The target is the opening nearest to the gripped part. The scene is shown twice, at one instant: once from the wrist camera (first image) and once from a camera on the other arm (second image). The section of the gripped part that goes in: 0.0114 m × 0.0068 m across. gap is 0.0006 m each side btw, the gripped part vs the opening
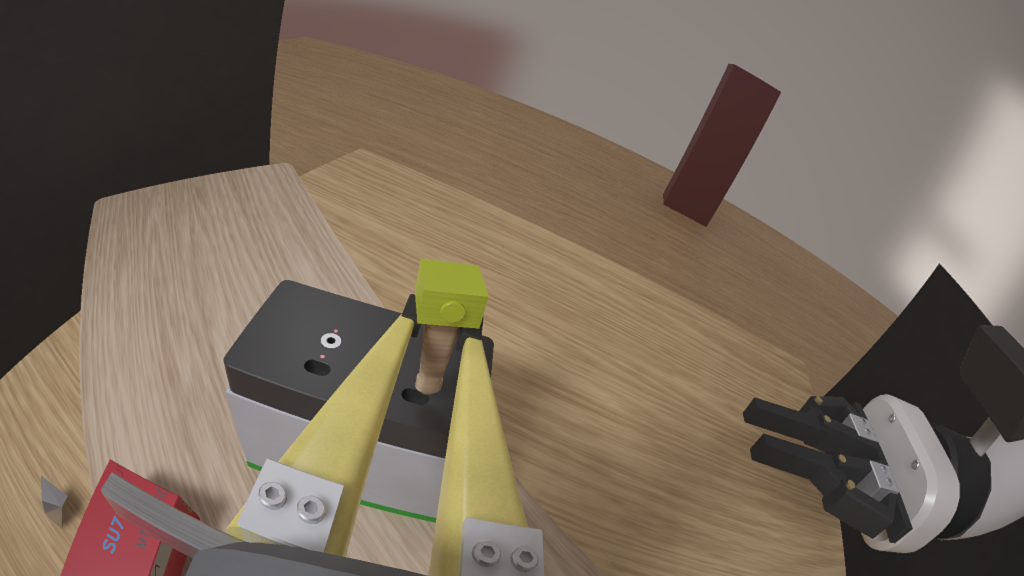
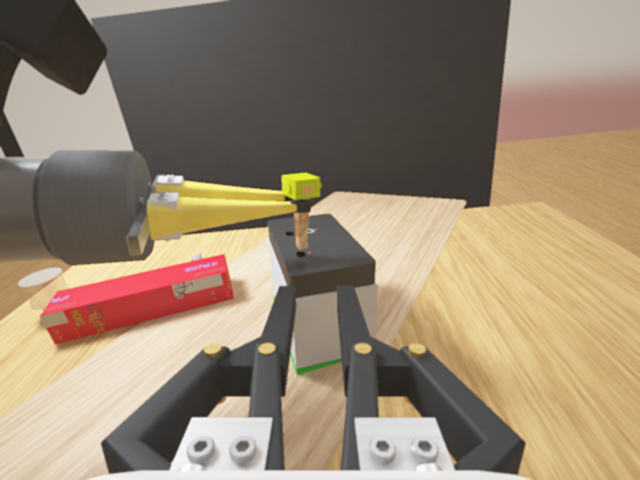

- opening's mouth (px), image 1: [415, 396]
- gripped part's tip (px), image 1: [427, 391]
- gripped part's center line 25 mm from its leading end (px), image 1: [436, 350]
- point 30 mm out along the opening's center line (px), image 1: [426, 349]
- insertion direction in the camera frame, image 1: [-0.31, 0.79, 0.53]
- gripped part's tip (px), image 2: [301, 250]
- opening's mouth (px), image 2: [301, 254]
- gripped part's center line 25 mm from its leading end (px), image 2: [301, 221]
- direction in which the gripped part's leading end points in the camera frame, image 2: [-0.01, 0.93, 0.36]
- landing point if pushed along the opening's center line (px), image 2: [302, 256]
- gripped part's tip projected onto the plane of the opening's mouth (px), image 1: [425, 399]
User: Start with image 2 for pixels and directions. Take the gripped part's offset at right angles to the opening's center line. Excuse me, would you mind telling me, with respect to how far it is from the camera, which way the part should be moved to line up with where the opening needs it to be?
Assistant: Farther from the camera
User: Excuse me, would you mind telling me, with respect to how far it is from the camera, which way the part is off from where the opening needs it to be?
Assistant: Too near the camera
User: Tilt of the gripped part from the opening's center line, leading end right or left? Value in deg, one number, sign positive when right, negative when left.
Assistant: -2
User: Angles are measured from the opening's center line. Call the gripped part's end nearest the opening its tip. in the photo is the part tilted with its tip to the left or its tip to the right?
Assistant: left
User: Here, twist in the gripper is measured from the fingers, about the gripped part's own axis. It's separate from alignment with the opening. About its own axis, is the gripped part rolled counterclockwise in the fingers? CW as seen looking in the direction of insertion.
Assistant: yes
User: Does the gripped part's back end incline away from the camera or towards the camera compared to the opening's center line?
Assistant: away
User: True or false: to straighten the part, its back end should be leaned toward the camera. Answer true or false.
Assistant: true
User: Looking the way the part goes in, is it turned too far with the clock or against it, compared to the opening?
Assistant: Against it
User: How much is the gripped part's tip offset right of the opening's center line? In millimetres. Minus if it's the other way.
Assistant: 0.6
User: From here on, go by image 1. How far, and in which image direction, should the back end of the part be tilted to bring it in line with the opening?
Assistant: 2° to the right
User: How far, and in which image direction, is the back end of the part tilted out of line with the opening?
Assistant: 2° to the left
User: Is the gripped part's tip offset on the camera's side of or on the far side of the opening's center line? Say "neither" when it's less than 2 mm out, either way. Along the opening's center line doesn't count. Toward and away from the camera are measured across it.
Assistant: neither
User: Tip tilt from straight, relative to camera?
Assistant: 3° toward the camera.
